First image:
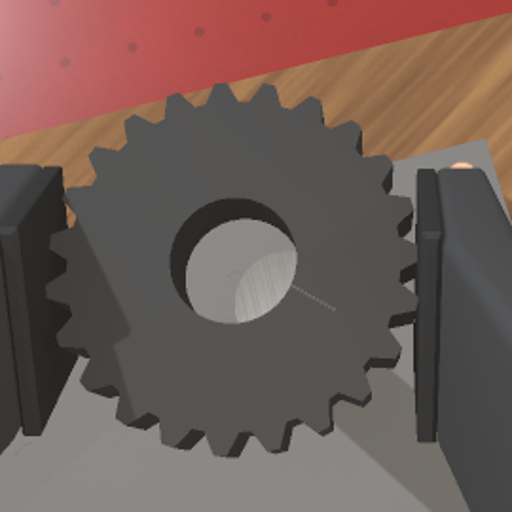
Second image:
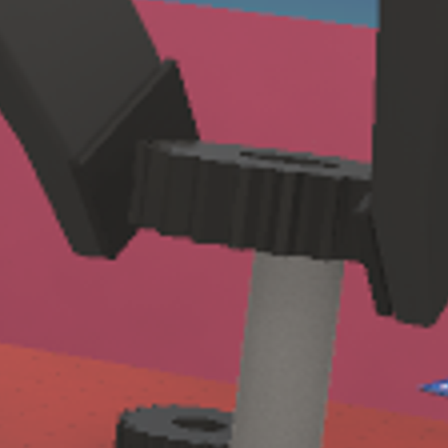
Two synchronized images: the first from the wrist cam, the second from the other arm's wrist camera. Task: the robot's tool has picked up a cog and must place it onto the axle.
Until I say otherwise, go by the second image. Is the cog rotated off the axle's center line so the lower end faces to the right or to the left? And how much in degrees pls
0°
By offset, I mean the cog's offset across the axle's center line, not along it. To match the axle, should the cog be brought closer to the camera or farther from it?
Closer
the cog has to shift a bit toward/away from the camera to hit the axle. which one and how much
toward, 4.8 mm
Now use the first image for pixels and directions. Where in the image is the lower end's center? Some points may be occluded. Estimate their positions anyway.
(244, 276)
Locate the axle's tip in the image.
(286, 302)
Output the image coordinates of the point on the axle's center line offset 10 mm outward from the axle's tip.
(278, 287)
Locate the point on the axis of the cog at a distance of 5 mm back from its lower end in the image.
(238, 268)
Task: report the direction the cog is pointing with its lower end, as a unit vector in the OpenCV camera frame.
[0.03, 0.30, 0.95]
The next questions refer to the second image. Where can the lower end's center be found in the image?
(279, 236)
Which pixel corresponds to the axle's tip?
(301, 245)
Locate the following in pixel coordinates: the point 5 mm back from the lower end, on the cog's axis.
(284, 198)
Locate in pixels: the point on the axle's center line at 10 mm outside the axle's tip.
(311, 166)
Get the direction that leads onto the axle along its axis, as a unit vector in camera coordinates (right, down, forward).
[-0.13, 0.99, 0.09]
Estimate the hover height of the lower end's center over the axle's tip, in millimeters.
0.1
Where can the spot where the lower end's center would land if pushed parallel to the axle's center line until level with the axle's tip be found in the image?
(279, 237)
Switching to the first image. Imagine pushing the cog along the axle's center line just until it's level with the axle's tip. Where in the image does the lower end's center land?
(244, 276)
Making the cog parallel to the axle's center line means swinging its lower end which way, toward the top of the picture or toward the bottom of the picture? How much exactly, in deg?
0°
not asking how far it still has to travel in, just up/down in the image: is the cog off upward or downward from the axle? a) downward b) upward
b
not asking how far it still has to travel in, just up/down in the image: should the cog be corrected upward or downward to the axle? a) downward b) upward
a
